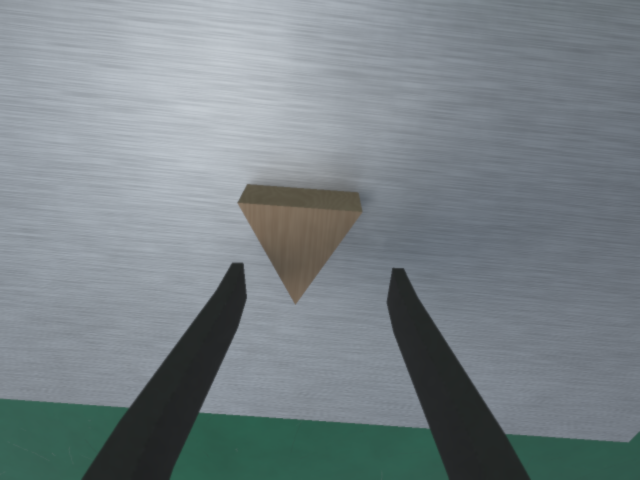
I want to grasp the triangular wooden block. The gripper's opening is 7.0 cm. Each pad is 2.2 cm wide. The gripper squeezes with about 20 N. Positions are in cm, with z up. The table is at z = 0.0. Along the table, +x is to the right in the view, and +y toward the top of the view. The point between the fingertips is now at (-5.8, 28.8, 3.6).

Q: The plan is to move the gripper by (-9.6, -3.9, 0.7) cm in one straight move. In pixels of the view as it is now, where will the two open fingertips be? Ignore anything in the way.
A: (71, 346) and (203, 350)

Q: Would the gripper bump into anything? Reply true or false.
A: false

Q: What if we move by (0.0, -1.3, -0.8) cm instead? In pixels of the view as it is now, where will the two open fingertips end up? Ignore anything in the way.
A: (251, 291) and (384, 296)

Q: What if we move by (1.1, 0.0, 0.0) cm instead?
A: (268, 281) and (412, 286)
